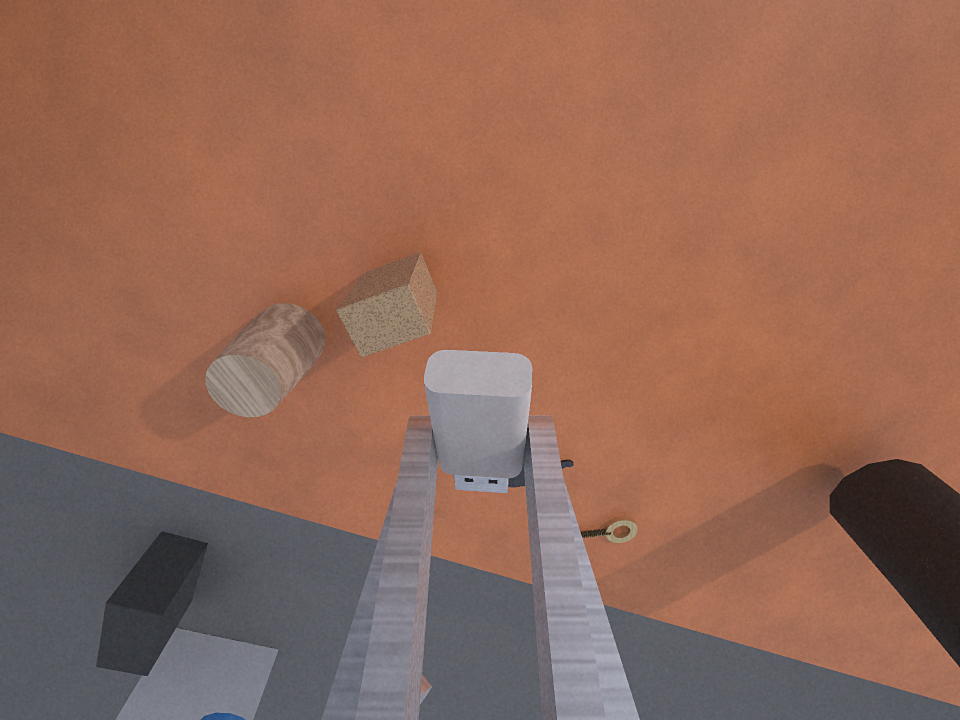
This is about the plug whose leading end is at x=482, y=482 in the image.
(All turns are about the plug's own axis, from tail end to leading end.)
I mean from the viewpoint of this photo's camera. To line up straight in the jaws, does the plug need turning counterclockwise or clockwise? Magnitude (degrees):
5° counterclockwise
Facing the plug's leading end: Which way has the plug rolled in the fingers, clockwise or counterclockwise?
Counterclockwise
